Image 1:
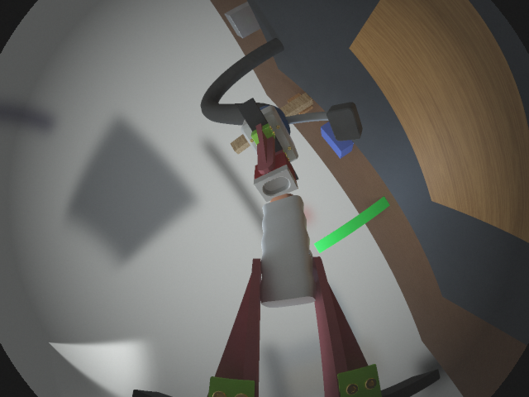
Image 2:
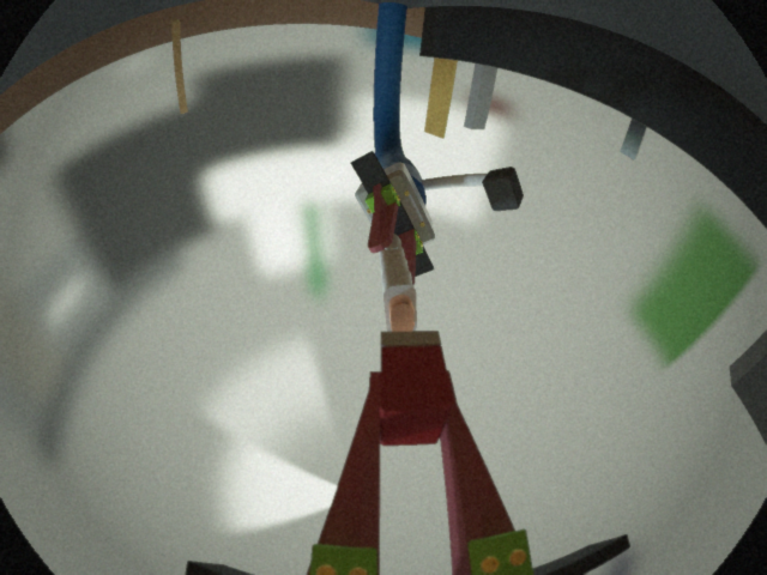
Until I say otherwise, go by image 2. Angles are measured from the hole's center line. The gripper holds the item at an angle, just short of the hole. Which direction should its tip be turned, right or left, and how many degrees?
Left, 4 degrees
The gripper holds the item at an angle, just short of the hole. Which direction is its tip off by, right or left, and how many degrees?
Right, 4 degrees
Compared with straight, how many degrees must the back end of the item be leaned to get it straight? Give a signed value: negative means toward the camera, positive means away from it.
-3°
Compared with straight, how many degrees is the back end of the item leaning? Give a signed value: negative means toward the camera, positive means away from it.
+3°
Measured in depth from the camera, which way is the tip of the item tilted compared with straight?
Toward the camera
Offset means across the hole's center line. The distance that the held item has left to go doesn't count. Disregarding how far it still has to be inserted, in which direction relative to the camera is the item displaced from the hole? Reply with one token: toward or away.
toward
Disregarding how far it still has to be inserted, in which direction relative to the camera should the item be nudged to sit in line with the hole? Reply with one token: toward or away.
away
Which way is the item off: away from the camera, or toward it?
toward
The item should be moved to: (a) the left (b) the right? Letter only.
b
